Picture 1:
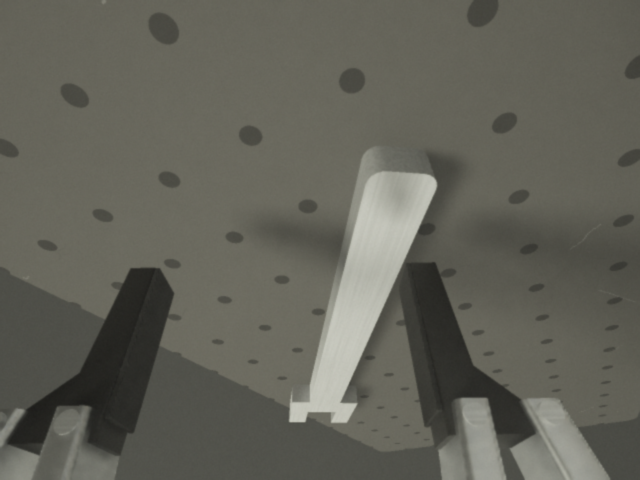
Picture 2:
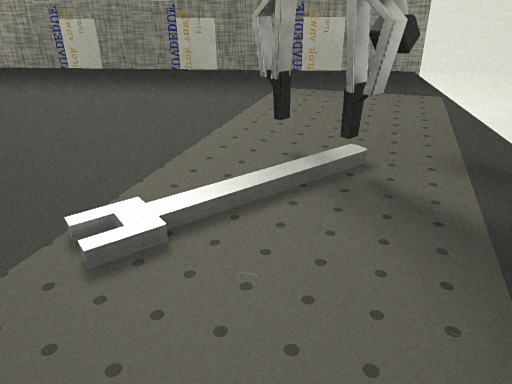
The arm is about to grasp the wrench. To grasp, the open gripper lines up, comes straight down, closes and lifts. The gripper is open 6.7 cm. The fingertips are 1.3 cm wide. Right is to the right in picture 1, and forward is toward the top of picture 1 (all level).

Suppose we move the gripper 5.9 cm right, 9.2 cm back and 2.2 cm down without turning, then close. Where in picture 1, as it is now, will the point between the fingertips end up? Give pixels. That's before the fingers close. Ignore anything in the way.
[413, 344]

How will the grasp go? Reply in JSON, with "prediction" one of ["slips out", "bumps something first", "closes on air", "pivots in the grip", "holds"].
{"prediction": "bumps something first"}

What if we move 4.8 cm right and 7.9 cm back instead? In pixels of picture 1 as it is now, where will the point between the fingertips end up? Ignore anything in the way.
[403, 378]
